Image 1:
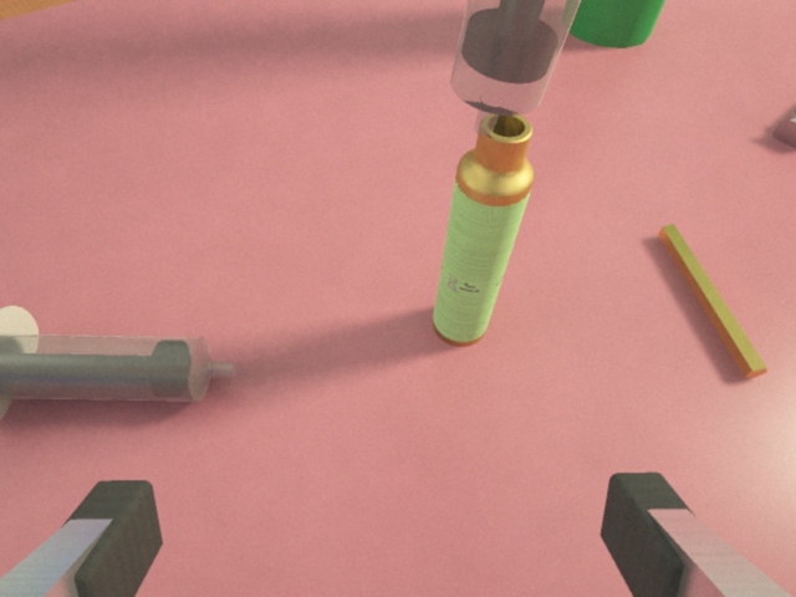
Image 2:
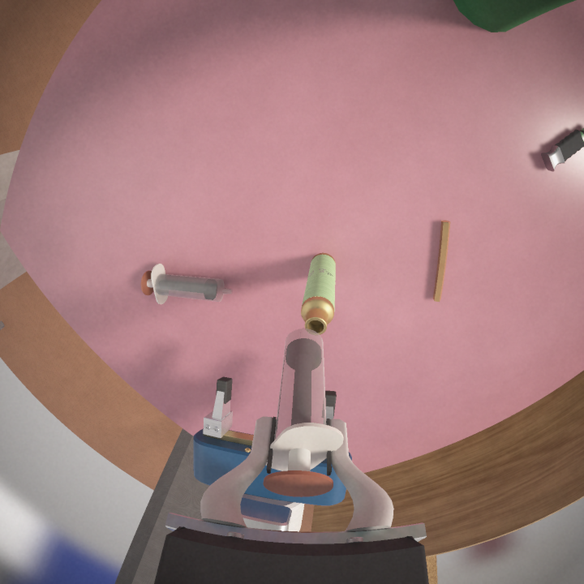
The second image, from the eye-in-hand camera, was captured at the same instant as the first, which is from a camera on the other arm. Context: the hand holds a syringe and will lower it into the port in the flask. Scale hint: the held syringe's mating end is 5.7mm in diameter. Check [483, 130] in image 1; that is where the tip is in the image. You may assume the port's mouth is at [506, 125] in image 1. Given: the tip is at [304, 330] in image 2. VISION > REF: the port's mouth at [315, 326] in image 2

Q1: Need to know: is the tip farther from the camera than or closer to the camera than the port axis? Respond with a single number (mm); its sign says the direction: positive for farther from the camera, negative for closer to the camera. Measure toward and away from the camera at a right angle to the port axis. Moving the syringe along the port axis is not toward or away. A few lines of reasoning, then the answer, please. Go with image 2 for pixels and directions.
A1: Image 2: tip at [304, 330], port at [315, 326]
Image 1: tip at [483, 130], port at [506, 125]
Let g be the gap along the axis, d the offset away from image 2's camera, and s the offset to the right in image 2
s ≈ -6.2 mm
In image 2 it looks 3.3 mm out along the axis: 0.6 g + 0.8 d + 0.02 s = 3.3
In image 1 it looks -2.0 mm out along the axis: 0.84 g - 0.53 d + 0.11 s = -2.0
Solving: g = 0.8 mm, d = 3.7 mm
Answer: +3.7
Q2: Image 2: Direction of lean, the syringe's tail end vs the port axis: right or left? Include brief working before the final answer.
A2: Tip at [304, 330]
50 mm back along its center line: [302, 397]
If it were straight, that would be at [292, 395]
The difference has a component of 9.8 px right
At about 2.18 px/mm, that's 9.8 / 2.18 = 4.5 mm
Its tail end leans asin(4.5 / 50) = 5° that way, so its tip points left
Answer: right
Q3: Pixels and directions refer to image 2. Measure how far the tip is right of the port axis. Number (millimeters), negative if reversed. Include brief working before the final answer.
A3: Tip at [304, 330], port at [315, 326]
Gap along the axis ≈ 0.8 mm
Pushed straight in, it lands at [304, 330]
Its miss has a component of 10.4 px left
Scale that way ≈ 1.69 px/mm
Offset = 10.4 / 1.69 = 6.2 mm
Answer: -6.2
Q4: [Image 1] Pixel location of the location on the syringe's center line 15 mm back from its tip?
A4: [500, 72]
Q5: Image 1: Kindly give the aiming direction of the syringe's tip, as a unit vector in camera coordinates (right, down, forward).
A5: [-0.12, 0.58, 0.80]
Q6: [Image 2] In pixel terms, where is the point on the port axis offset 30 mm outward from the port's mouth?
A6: [311, 361]
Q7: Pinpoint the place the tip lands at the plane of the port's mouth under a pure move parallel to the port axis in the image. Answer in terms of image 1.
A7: [482, 132]
